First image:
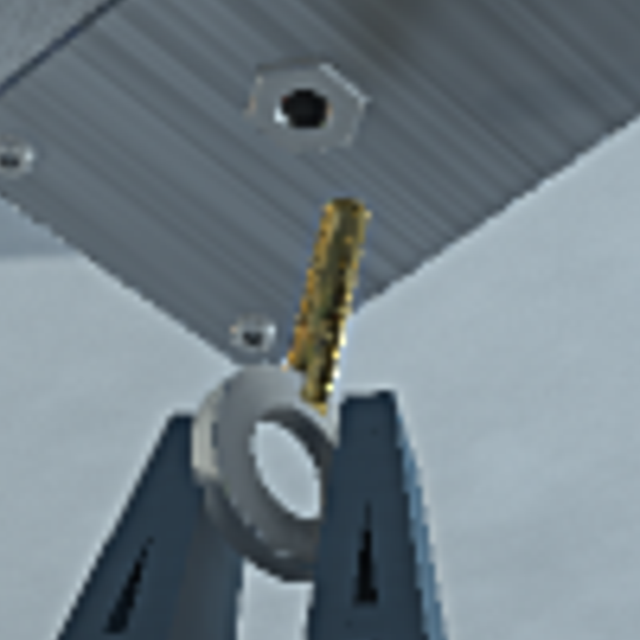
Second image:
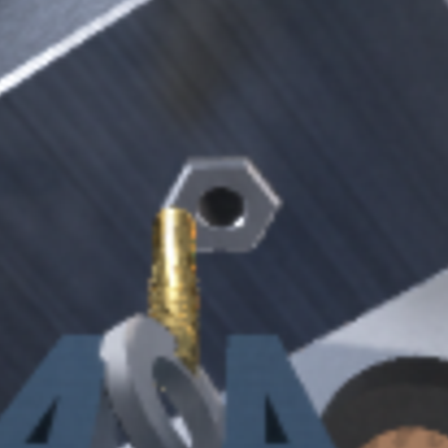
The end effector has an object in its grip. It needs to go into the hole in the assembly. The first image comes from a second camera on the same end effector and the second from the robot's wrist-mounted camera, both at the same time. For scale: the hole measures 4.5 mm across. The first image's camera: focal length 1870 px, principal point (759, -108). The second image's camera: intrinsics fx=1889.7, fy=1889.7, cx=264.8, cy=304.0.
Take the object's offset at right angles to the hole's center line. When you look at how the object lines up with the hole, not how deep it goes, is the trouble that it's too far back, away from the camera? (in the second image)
No

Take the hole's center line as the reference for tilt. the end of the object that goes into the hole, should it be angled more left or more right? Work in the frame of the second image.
right

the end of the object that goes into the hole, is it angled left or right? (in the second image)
left

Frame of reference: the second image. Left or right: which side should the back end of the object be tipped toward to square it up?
Left

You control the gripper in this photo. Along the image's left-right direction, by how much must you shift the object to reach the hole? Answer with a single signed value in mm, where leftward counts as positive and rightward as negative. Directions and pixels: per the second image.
-4 mm
